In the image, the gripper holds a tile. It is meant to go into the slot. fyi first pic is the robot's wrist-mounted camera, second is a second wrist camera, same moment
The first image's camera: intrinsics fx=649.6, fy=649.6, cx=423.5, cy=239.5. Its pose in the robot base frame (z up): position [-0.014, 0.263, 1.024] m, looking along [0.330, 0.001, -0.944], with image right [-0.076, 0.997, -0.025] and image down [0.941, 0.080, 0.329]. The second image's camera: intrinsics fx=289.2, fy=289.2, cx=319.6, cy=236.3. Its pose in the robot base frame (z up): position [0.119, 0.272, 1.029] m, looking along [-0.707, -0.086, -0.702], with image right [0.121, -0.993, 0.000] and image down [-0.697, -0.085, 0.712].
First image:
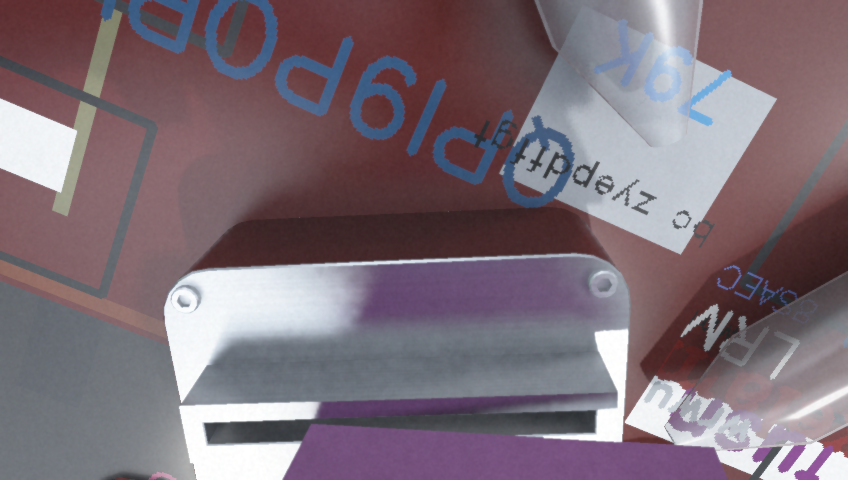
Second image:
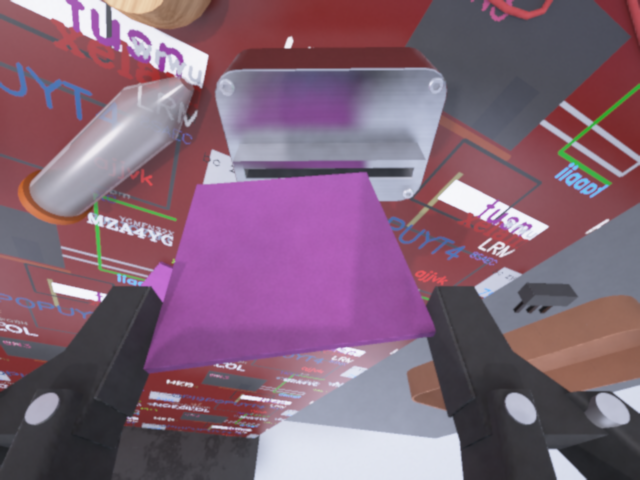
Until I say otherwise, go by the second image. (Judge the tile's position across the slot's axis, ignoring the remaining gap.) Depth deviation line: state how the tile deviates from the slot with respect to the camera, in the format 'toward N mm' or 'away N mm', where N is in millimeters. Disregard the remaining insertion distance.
away 1.8 mm

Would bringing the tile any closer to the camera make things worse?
No

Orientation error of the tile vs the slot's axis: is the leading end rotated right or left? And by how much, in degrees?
Left, 7°

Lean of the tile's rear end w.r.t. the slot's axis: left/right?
Right

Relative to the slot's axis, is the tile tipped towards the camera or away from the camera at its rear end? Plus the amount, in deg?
Towards, 1°
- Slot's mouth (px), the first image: (398,428)
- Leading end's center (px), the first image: (502,440)
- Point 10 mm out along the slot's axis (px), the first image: (394,466)
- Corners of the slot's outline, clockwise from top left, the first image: (203,423), (596,411), (595,433), (207,445)
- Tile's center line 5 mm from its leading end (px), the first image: (501,459)
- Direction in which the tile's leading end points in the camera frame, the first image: [0.15, -0.33, 0.93]
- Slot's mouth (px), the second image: (328,173)
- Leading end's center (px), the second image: (284,180)
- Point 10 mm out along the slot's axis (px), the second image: (329,188)
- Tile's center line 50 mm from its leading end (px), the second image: (292,285)
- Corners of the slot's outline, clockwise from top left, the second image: (243,169), (414,168), (412,177), (245,178)
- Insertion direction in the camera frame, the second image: [0.00, -0.71, 0.70]
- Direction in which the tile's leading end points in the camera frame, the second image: [-0.13, -0.70, 0.70]
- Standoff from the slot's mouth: 4.4 mm
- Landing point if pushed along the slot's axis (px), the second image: (285,174)
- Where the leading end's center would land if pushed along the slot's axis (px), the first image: (500,424)

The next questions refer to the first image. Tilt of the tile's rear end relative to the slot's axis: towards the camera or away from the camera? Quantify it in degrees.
0°

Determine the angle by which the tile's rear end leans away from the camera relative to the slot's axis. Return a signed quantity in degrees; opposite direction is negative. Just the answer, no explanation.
0
